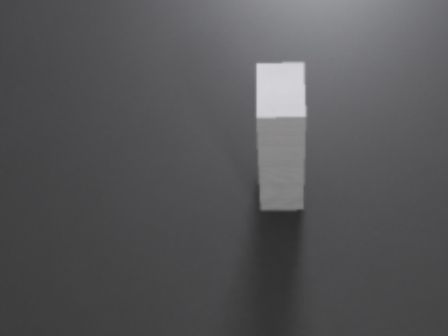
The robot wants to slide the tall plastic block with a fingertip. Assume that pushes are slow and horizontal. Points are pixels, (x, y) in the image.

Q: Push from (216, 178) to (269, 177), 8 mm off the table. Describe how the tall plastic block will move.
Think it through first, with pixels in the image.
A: In the image, it goes mostly right.
The center of mass is at (280, 140). Projected to the push's height, it's at (281, 177).
The push's line passes through the center of mass.
Pushing right, through the center of mass, slides it with almost no turn.
Answer: It slides along with almost no turn.
